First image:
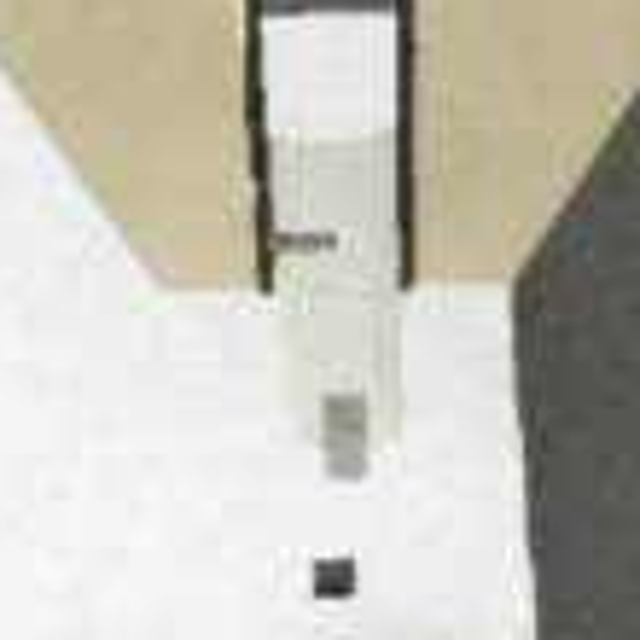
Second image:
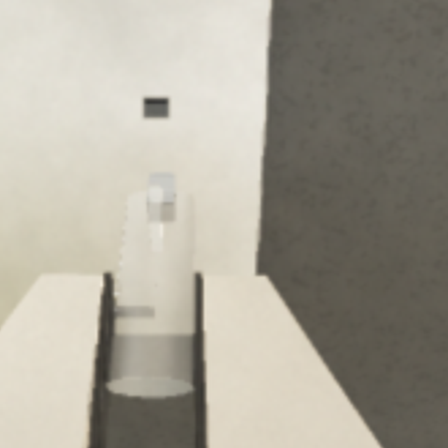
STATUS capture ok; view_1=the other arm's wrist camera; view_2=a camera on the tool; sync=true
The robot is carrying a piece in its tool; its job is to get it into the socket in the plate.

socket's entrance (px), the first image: [334, 577]
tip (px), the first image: [348, 475]
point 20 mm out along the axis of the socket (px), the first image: [330, 442]
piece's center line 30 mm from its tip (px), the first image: [335, 222]
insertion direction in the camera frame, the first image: [-0.01, 0.68, 0.73]
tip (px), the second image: [163, 176]
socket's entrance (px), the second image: [156, 108]
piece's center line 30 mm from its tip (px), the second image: [153, 324]
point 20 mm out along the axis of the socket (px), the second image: [152, 189]
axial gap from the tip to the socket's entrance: 16.3 mm
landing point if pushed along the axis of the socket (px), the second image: [164, 111]
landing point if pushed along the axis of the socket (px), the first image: [350, 583]
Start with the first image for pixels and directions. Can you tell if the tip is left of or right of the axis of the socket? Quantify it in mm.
right, 1.3 mm
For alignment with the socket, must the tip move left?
yes
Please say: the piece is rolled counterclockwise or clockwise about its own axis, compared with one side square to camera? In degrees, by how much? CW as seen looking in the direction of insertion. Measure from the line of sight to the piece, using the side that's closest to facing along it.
Can't tell exactly from this view: somewhere between 24° clockwise and 14° counterclockwise. A closer look or another angle would help.
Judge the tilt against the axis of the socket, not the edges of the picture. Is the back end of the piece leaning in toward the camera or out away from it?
away
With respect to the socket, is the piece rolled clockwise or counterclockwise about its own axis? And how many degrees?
Unclear from this view: somewhere between 24° clockwise and 9° counterclockwise. I'd look again from closer, or from another side.
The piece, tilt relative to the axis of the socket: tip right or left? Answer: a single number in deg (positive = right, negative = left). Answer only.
1
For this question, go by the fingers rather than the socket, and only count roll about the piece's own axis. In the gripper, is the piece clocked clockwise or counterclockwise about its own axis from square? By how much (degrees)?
Unclear from this view: somewhere between 22° clockwise and 11° counterclockwise. I'd look again from closer, or from another side.
